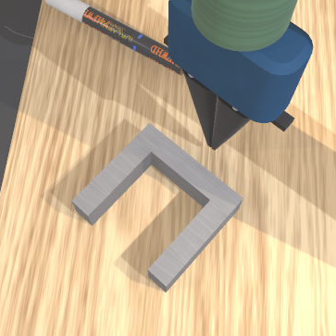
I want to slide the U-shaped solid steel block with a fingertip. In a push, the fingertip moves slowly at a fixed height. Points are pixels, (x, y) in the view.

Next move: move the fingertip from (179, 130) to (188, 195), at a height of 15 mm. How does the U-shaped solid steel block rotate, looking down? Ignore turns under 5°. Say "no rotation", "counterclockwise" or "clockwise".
clockwise

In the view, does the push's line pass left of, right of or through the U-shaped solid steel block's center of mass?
Right of it

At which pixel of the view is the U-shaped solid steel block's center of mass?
(165, 196)

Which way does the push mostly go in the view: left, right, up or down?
down
